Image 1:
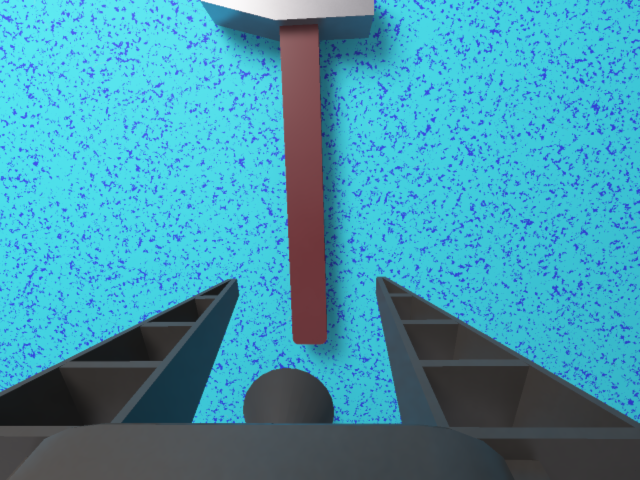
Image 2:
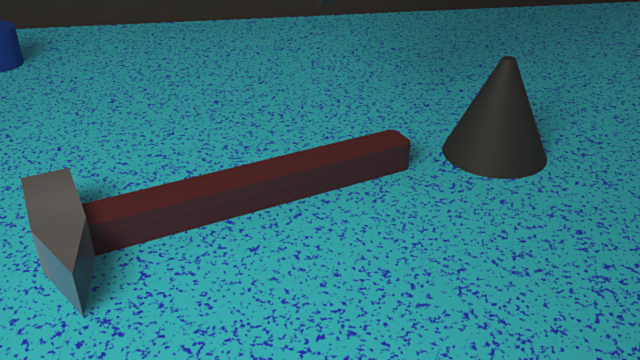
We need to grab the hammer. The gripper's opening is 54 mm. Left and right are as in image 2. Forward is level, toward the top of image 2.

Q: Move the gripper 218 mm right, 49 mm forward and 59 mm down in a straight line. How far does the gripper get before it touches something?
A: All the way
